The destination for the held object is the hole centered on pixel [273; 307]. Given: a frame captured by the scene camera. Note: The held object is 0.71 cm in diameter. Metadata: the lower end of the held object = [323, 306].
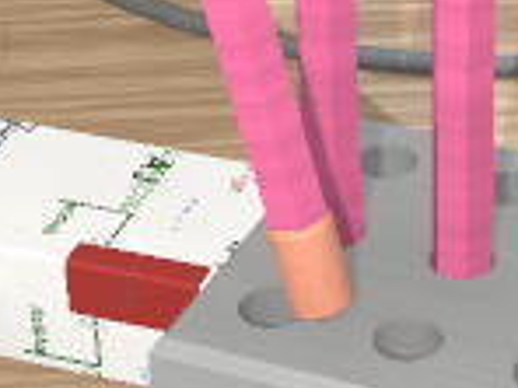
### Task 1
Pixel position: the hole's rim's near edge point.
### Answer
[273, 328]
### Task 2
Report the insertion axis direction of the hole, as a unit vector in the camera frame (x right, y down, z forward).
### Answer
[-0.01, 0.86, 0.51]
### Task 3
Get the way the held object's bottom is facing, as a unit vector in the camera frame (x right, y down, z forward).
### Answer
[0.20, 0.85, 0.49]
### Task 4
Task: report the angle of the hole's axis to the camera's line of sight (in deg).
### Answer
54 deg
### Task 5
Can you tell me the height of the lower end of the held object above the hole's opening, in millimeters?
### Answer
0.6 mm
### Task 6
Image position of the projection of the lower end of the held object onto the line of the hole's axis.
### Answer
[273, 302]
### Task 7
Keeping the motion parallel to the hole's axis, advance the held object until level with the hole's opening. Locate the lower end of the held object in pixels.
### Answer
[324, 311]
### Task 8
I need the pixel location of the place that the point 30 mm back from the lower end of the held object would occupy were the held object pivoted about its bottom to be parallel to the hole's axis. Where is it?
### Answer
[315, 64]
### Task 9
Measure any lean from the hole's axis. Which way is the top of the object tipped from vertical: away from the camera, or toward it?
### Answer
away
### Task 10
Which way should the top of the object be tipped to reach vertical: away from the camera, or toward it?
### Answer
toward
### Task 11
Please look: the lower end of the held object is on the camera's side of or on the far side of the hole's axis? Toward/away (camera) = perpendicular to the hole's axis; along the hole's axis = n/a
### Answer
camera's side
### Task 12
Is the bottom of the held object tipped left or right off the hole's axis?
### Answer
right
